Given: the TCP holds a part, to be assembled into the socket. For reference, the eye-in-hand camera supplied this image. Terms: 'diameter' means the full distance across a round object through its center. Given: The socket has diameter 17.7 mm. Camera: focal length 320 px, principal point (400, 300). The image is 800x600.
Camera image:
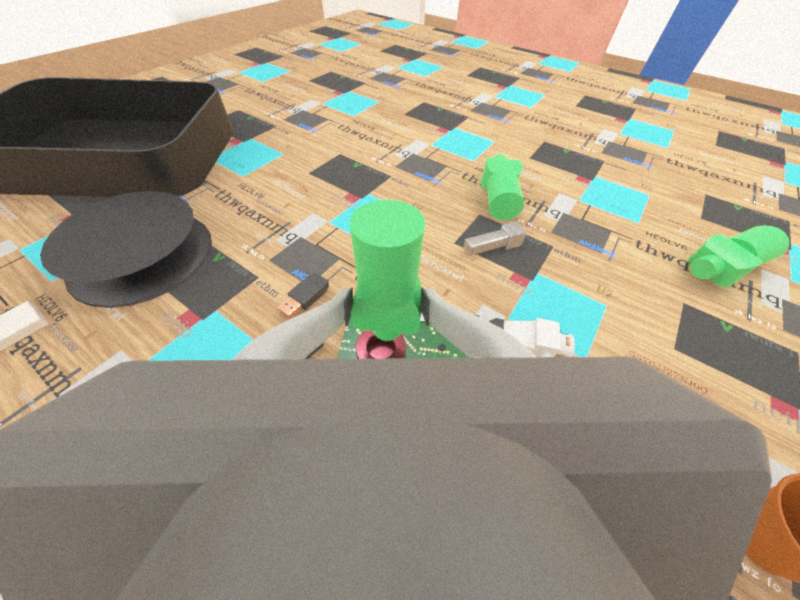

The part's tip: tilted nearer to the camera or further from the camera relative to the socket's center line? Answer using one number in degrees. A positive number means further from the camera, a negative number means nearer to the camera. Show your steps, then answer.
Tip at (387, 328)
50 mm back along its center line: (387, 268)
If it were straight, that would be at (387, 271)
The difference has a component of 3.2 px further from the camera
At about 1.62 px/mm, that's 3.2 / 1.62 = 2.0 mm
Its back end leans asin(2.0 / 50) = 2° that way, so its tip points nearer to the camera
So: -2
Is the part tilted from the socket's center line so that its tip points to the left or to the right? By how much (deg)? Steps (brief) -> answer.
Tip at (387, 328)
50 mm back along its center line: (387, 268)
If it were straight, that would be at (387, 271)
The difference has a component of 0.3 px to the right
At about 2.17 px/mm, that's 0.3 / 2.17 = 0.1 mm
Its back end leans asin(0.1 / 50) = 0° that way
So: 0°
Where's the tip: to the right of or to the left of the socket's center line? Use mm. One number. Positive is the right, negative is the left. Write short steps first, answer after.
Tip at (387, 328), socket at (380, 345)
Gap along the axis ≈ 19.5 mm
Pushed straight in, it lands at (387, 344)
Its miss has a component of 6.7 px to the right
Scale that way ≈ 1.58 px/mm
Offset = 6.7 / 1.58 = 4.2 mm
So: +4.2
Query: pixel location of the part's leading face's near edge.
(387, 340)
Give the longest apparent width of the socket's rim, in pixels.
28 px
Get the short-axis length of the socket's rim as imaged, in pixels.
25 px
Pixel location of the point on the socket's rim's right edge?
(394, 345)
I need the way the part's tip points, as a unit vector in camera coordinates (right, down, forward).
[-0.03, 0.63, 0.78]
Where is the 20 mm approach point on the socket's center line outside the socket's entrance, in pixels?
(380, 328)
